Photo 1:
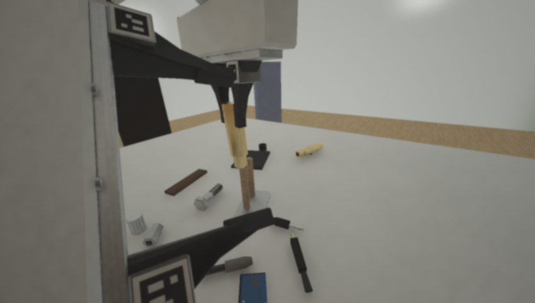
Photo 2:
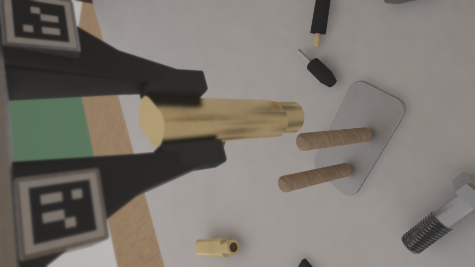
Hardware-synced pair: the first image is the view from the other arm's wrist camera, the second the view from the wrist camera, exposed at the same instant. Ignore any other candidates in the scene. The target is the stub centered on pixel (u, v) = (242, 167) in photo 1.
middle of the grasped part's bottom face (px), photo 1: (240, 165)
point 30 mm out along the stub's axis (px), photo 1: (240, 144)
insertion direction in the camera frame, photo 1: [0.05, 0.92, 0.39]
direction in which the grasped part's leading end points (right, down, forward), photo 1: [0.09, 0.91, 0.42]
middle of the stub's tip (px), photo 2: (300, 142)
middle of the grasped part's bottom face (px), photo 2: (292, 117)
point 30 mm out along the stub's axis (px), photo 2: (256, 147)
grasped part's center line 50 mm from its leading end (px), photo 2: (204, 119)
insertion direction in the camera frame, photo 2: [0.80, -0.07, 0.60]
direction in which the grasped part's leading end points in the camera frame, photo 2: [0.77, -0.06, 0.64]
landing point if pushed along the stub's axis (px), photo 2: (306, 116)
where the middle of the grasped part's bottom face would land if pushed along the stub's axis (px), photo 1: (241, 172)
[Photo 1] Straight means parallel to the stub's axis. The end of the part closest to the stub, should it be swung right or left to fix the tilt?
It should be swung left.
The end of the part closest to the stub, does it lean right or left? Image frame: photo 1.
It leans right.
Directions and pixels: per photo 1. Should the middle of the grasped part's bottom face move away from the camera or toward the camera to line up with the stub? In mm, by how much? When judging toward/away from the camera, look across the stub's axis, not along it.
away, 13.5 mm
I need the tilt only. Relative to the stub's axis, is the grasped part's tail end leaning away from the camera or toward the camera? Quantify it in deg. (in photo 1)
toward, 1.1°
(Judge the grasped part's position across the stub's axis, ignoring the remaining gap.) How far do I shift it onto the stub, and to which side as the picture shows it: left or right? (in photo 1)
1.8 mm to the right
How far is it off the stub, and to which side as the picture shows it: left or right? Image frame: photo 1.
1.8 mm to the left
